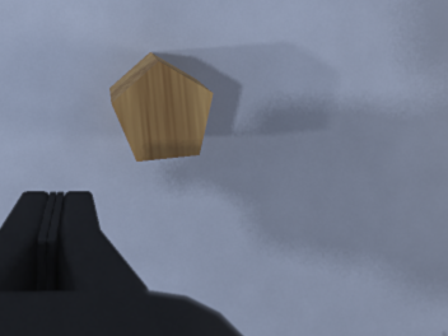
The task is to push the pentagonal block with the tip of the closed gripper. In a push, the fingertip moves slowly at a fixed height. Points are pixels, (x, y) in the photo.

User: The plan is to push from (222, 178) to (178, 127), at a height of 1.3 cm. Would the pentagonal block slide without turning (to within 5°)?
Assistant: Yes.
